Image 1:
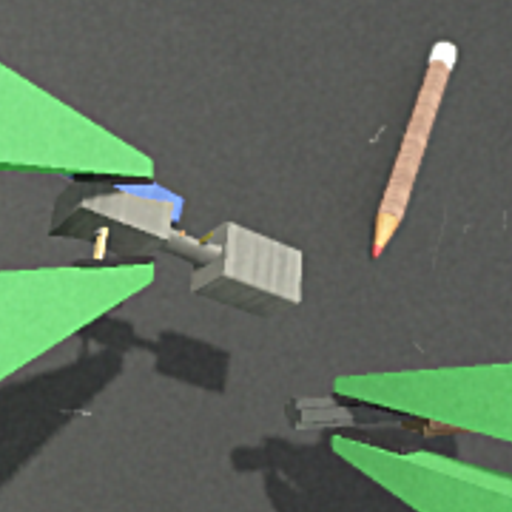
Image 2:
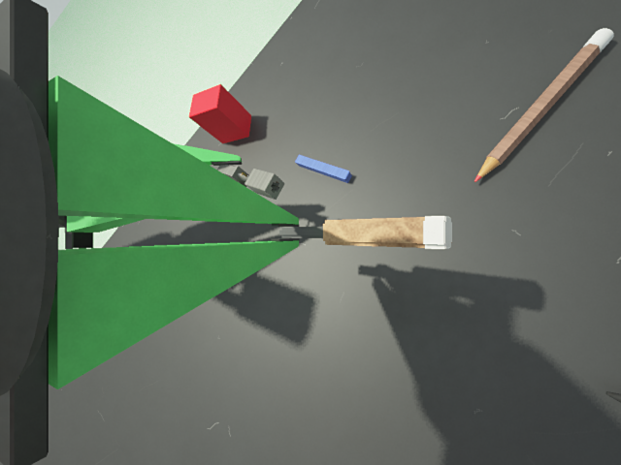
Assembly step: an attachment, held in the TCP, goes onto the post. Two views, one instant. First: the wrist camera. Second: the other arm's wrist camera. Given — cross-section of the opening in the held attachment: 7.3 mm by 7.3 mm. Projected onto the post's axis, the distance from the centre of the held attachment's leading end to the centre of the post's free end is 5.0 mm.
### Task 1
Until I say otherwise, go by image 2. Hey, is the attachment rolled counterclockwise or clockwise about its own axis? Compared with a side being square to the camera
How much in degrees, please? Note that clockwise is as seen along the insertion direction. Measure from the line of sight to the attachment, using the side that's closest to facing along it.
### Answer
18 degrees counterclockwise
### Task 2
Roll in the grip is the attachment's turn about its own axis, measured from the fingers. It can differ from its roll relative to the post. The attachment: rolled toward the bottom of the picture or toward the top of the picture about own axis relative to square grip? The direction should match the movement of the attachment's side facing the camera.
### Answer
up
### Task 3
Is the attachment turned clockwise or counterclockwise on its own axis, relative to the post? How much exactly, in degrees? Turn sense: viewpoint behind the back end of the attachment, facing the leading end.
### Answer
23 degrees counterclockwise
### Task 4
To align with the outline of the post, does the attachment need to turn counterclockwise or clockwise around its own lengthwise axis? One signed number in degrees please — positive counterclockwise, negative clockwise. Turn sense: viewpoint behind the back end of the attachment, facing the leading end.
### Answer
-23
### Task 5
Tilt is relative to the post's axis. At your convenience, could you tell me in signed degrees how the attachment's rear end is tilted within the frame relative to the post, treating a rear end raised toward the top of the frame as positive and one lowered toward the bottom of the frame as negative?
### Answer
+17°
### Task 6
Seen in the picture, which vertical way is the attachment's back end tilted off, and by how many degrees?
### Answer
Up, 17°
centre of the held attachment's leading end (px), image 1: (283, 285)
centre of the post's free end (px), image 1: (292, 413)
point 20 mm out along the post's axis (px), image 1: (214, 418)
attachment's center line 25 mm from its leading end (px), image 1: (188, 248)
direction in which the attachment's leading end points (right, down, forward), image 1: [0.85, 0.34, 0.41]
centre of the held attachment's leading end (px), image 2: (275, 187)
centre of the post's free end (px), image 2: (283, 232)
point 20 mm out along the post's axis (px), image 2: (261, 232)
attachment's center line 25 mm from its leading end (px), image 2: (250, 179)
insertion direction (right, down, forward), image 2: [0.79, 0.00, -0.61]
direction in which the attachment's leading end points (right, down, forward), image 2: [0.76, 0.30, -0.58]
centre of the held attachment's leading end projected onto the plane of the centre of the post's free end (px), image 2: (281, 186)
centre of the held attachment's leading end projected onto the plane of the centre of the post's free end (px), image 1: (302, 285)
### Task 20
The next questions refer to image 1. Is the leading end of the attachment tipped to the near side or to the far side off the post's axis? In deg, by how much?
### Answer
3 degrees to the far side
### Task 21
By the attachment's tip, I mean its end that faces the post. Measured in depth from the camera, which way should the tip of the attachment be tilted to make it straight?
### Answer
Toward the camera
